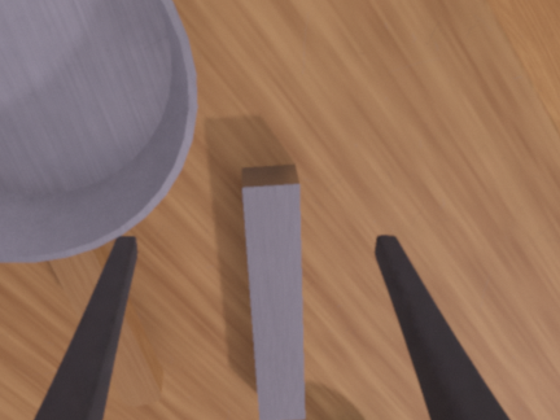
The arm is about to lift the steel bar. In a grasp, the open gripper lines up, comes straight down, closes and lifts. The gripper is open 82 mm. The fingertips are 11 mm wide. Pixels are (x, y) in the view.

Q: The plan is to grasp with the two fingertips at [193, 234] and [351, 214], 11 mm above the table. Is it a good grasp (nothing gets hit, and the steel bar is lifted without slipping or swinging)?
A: No.
